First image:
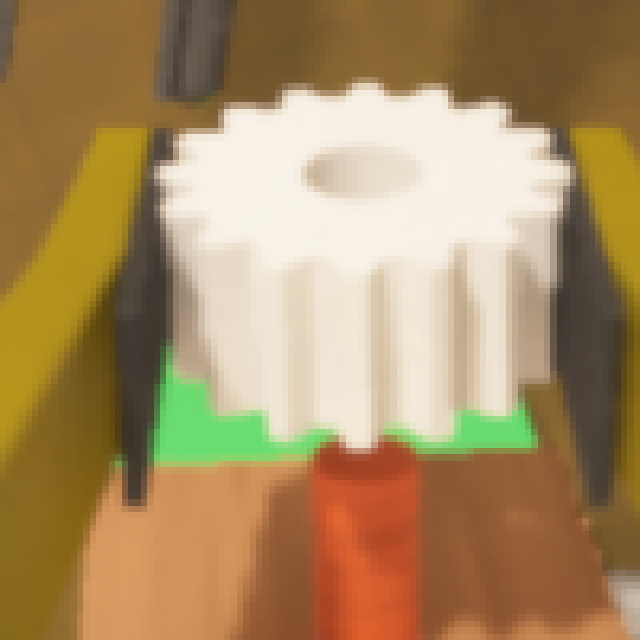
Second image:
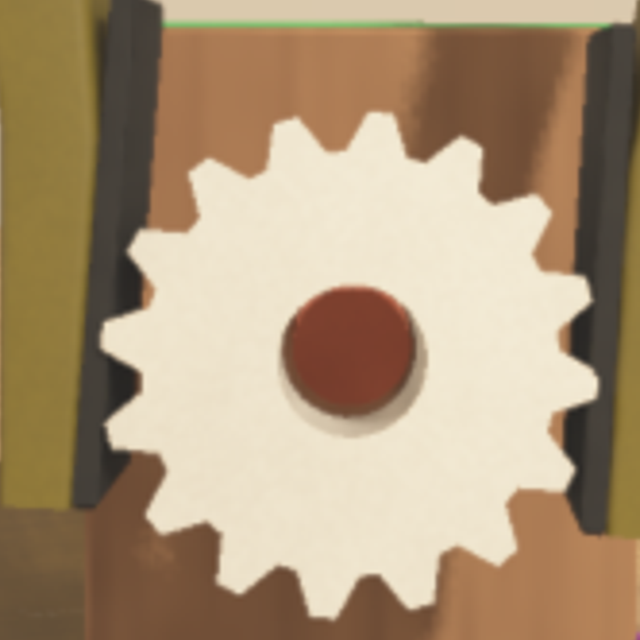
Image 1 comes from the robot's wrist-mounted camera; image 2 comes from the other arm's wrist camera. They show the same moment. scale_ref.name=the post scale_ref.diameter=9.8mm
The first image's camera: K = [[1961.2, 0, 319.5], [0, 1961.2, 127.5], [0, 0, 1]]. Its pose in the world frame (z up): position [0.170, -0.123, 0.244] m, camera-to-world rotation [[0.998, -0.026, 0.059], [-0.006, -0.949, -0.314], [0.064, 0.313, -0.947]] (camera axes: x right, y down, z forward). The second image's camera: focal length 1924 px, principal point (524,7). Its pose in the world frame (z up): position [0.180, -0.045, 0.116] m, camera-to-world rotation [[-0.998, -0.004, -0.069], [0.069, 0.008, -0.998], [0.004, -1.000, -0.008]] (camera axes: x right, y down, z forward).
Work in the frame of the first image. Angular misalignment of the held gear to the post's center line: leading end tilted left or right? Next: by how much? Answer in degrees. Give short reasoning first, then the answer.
Leading end at (365,333)
10 mm back along its center line: (363,231)
If it were straight, that would be at (364,224)
The difference has a component of 0.9 px left
At about 11.87 px/mm, that's 0.9 / 11.87 = 0.1 mm
Its tail end leans asin(0.1 / 10) = 1° that way, so its leading end points right
Final answer: Right, 1°
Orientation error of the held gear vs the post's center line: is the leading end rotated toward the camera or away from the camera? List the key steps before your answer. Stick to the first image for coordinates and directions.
If it were straight, the held gear would be seen about 66° from end-on
It's seen about 58° from end-on
Its tail end leans 66 - 58 = 8° toward the camera, so its leading end points away from the camera
Final answer: Away
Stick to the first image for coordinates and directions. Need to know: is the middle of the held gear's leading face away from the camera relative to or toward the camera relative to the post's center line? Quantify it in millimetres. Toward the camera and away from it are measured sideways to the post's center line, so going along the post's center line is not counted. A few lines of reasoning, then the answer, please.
Leading end at (365,333), post at (364,457)
Gap along the axis ≈ 13.1 mm
Pushed straight on, it lands at (368,468)
Its miss has a component of 11.9 px toward the camera
Scale that way ≈ 5.38 px/mm
Offset = 11.9 / 5.38 = 2.2 mm
Final answer: Toward, 2.2 mm
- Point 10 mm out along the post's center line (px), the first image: (363,355)
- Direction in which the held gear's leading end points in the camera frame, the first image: [0.03, 0.90, 0.44]
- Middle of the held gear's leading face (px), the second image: (349,349)
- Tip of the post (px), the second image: (351,346)
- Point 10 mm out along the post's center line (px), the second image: (350,370)
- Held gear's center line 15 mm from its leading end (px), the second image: (352,360)
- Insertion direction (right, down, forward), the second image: [-0.09, -0.01, 1.00]
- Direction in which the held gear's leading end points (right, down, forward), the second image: [-0.10, 0.12, 0.99]
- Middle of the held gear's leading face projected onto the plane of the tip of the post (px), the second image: (350,320)
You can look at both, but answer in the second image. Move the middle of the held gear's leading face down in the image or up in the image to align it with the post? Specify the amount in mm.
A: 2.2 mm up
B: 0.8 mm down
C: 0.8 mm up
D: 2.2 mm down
D
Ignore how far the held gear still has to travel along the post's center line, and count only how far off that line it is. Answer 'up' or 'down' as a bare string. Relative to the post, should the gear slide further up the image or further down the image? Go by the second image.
down
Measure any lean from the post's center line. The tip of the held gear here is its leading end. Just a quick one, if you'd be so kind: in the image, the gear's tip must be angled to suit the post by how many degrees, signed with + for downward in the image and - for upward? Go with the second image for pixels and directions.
-8°
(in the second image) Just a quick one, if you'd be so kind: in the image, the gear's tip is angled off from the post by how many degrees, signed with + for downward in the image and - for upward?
+8°
